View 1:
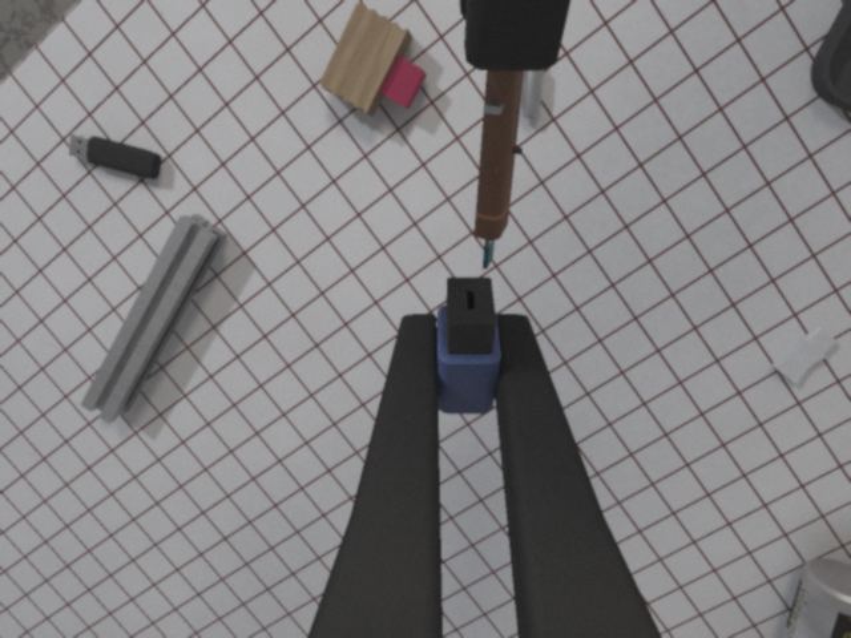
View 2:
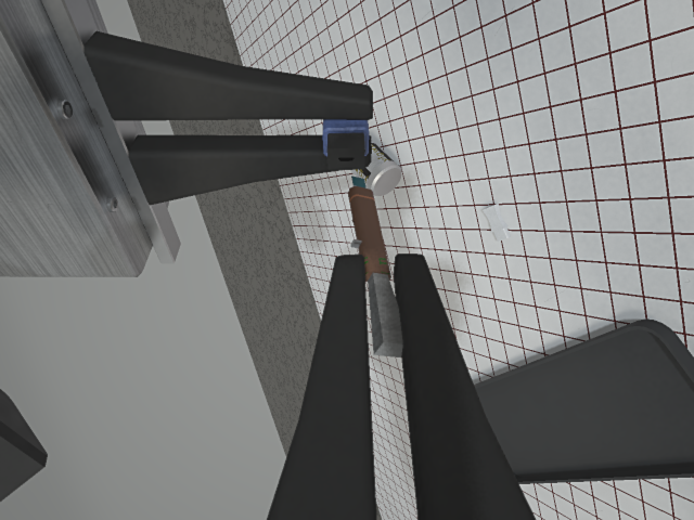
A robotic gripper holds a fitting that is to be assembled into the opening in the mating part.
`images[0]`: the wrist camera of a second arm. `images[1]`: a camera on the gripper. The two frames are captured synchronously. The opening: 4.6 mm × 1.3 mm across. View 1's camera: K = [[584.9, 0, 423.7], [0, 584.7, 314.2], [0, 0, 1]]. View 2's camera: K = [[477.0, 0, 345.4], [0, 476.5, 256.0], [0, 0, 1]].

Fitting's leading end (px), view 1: (488, 262)
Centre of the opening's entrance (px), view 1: (470, 299)
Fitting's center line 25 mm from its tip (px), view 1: (501, 113)
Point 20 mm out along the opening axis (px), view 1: (479, 201)
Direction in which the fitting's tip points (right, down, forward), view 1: [0.00, 0.75, 0.66]
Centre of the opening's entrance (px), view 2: (346, 159)
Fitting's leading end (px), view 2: (357, 178)
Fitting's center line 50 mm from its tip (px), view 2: (386, 321)
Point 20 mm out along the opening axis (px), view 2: (347, 205)
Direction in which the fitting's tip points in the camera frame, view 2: [-0.11, -0.74, 0.66]
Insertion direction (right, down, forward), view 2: [-0.01, -0.74, 0.67]
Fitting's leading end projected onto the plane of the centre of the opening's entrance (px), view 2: (356, 166)
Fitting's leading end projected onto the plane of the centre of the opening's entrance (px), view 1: (485, 286)
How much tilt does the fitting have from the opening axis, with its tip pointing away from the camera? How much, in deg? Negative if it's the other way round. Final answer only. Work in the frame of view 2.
0
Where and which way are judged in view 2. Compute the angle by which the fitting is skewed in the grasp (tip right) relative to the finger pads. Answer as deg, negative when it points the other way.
-6
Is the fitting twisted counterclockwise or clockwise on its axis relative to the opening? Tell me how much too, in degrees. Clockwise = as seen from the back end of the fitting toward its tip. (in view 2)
Clockwise, 22 degrees
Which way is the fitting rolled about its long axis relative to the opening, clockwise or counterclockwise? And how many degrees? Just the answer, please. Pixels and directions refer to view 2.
Clockwise, 22 degrees
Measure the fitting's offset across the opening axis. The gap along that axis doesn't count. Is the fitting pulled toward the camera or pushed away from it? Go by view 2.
pushed
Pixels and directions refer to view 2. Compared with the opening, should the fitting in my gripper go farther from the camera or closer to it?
It should go closer to the camera.
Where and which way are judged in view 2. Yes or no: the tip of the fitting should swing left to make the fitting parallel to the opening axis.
No
